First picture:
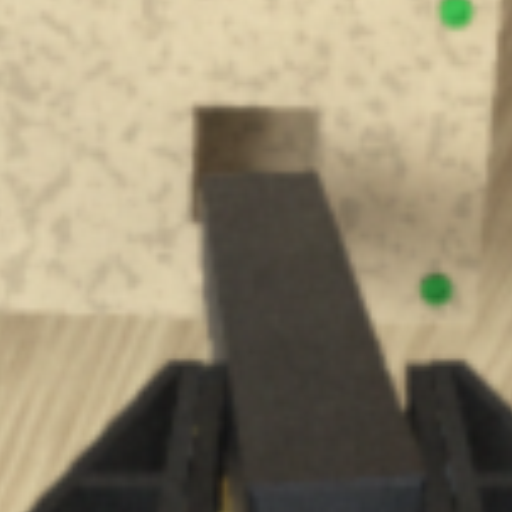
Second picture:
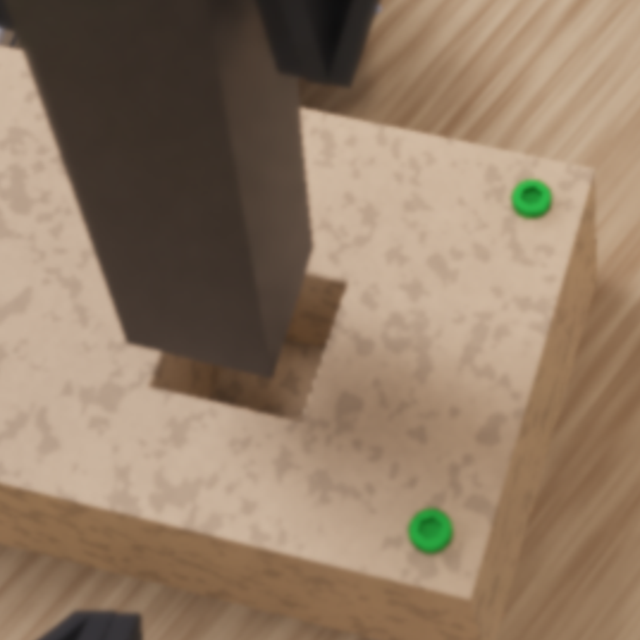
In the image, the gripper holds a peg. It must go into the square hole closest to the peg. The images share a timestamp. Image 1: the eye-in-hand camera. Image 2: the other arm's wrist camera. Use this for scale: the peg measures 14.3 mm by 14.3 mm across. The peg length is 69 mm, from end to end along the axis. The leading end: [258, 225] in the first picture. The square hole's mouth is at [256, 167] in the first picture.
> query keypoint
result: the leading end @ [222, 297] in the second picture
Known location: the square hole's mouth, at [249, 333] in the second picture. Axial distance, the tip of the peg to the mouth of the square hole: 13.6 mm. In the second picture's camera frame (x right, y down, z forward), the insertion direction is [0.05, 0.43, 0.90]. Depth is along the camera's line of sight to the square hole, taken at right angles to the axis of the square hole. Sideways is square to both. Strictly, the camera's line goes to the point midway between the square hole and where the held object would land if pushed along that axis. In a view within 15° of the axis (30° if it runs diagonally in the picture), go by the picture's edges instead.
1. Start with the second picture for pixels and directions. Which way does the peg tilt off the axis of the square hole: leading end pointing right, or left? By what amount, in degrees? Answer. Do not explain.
left, 5°

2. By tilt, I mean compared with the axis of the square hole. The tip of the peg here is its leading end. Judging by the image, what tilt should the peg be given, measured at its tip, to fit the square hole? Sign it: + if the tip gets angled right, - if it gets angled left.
5°

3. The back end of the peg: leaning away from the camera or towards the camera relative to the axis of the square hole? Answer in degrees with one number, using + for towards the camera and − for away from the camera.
+4

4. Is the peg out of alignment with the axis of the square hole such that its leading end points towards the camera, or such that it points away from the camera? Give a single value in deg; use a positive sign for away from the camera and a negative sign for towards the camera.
+4

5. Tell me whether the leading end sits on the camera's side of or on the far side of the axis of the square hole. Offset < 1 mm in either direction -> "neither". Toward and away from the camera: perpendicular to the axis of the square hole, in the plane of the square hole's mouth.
camera's side

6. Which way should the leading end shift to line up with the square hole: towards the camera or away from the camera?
away

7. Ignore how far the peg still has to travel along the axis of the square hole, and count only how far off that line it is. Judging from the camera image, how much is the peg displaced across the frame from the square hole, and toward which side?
1 mm toward the left

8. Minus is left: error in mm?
-1 mm
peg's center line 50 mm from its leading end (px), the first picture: [307, 436]
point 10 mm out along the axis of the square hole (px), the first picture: [254, 195]
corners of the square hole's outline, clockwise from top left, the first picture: [194, 105], [321, 110], [316, 227], [192, 223]
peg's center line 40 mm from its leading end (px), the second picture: [173, 73]
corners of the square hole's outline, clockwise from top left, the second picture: [202, 249], [347, 282], [299, 421], [149, 386]
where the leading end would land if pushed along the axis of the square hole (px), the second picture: [248, 356]
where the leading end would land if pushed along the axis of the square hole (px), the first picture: [261, 185]
